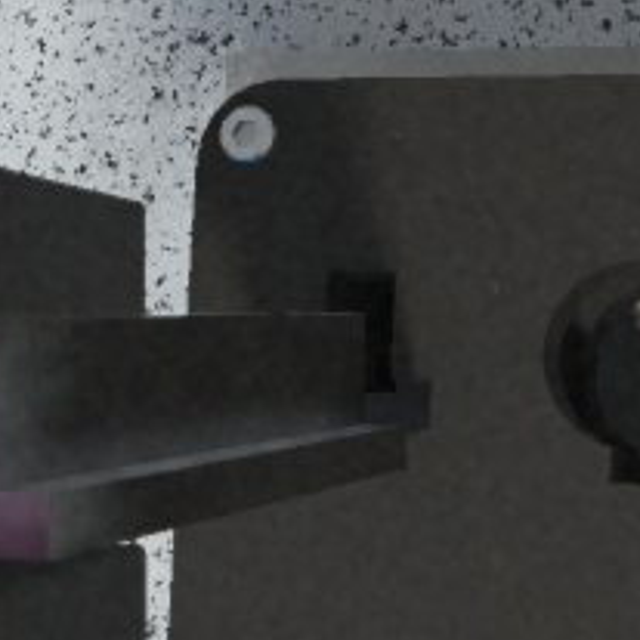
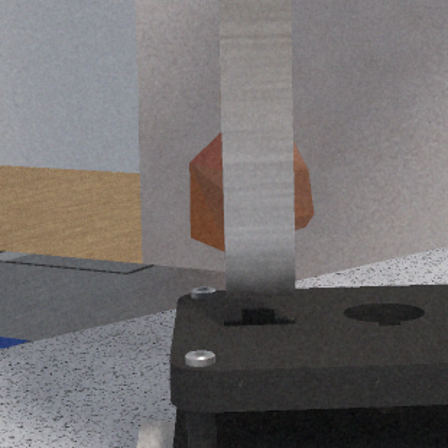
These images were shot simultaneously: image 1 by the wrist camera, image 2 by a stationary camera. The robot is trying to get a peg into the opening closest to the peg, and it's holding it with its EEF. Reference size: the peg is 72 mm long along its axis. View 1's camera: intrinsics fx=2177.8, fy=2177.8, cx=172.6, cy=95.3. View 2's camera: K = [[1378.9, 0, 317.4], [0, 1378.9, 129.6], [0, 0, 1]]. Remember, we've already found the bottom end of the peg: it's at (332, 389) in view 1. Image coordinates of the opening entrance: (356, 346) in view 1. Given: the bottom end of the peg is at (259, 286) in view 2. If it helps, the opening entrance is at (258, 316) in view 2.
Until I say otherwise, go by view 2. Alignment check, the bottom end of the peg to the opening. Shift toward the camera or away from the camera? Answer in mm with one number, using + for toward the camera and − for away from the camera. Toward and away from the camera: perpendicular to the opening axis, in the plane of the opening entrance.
-4.3

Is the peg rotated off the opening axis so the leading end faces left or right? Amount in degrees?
0°

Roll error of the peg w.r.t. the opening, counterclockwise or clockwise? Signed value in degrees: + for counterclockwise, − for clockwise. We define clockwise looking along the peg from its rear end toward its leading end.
1

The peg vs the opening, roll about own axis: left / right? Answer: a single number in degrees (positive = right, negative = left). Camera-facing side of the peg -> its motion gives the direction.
1

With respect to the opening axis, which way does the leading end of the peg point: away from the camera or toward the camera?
Away
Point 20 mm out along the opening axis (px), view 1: (286, 326)
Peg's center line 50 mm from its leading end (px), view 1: (100, 417)
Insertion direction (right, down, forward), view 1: [0.37, 0.19, 0.91]
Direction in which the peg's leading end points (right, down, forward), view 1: [0.38, 0.09, 0.92]
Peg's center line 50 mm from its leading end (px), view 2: (253, 35)
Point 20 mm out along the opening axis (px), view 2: (256, 218)
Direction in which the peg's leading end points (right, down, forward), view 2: [0.01, 0.98, 0.21]
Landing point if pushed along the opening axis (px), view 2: (260, 321)
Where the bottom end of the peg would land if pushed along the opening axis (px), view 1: (356, 394)

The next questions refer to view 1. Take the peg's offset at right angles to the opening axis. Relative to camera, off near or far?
Near

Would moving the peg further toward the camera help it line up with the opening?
No
